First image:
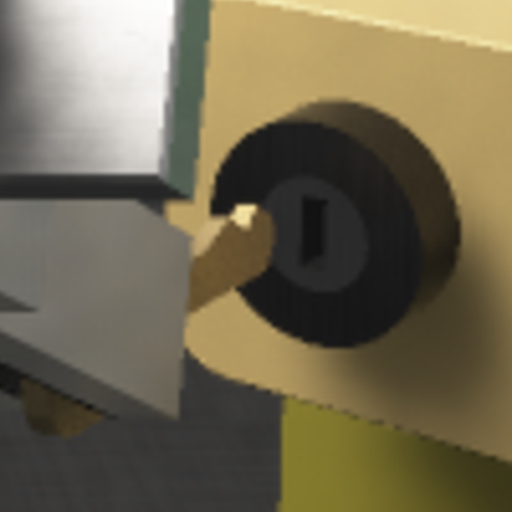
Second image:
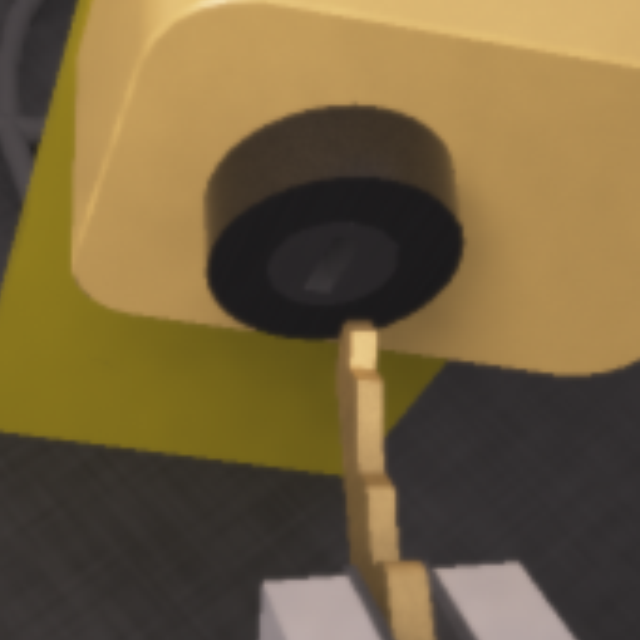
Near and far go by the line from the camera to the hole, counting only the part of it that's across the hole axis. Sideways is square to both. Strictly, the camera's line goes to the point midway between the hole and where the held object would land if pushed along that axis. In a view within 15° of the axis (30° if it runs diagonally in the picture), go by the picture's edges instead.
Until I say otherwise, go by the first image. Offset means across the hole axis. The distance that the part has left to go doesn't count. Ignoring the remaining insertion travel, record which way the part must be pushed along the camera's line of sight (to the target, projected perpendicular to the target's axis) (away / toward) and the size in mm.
Away, 2.8 mm
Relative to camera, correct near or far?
Far
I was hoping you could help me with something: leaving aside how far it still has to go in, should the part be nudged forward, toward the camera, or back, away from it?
back
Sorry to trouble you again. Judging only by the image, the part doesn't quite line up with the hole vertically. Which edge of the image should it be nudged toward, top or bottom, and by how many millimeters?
Bottom, 3.7 mm
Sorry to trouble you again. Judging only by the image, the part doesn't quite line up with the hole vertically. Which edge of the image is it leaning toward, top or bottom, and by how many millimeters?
Top, 3.7 mm
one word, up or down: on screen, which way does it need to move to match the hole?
down
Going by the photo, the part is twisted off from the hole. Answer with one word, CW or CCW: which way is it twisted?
CCW
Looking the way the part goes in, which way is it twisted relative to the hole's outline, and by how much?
Counterclockwise, 10°
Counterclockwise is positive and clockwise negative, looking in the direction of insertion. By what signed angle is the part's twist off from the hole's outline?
+10°
